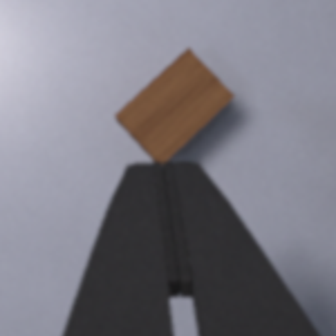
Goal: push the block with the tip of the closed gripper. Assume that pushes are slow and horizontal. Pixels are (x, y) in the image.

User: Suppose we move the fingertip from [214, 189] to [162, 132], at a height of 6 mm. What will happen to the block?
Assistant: It slides, and turns clockwise by about 25° (seen from above).
